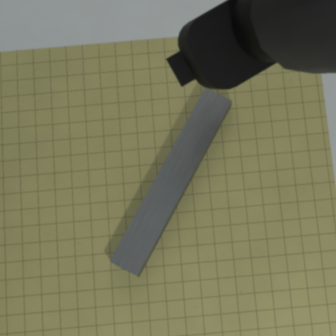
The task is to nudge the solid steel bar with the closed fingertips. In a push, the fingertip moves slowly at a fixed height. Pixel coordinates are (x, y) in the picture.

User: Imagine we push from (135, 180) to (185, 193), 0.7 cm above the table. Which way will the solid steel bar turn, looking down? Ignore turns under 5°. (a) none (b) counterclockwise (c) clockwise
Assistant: b
